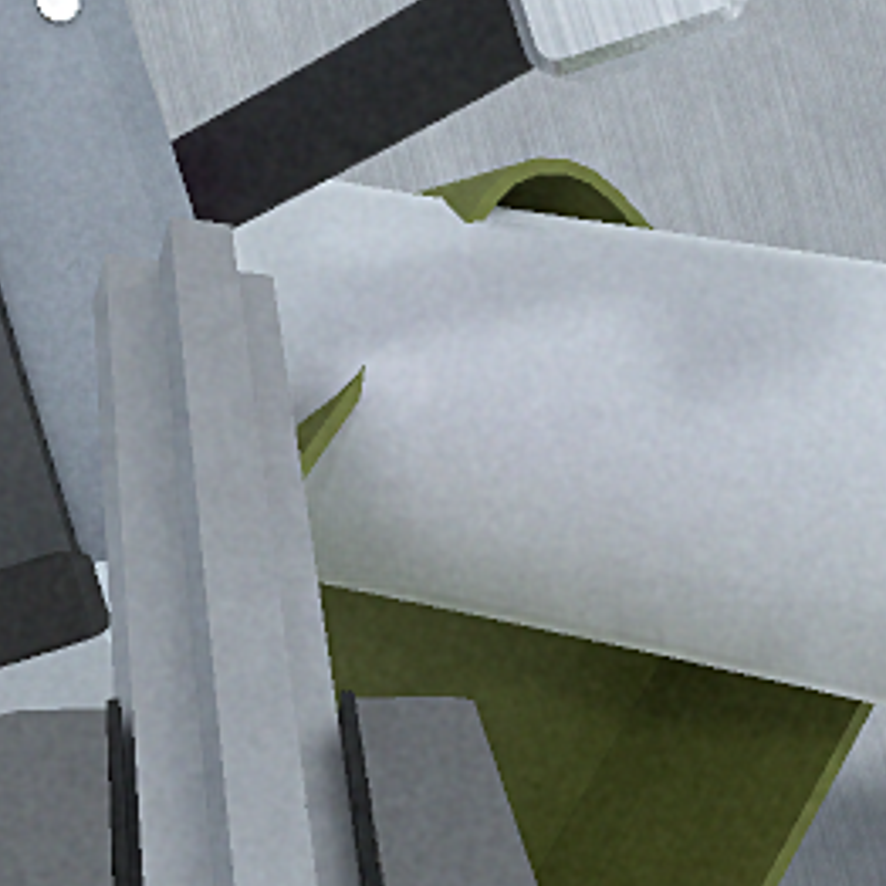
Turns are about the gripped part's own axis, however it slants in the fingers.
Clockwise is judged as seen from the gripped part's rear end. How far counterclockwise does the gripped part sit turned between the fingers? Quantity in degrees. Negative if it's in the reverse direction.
-12
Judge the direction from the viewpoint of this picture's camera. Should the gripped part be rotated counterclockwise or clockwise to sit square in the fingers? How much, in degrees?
Counterclockwise, 12°
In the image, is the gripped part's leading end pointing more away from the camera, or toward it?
Away
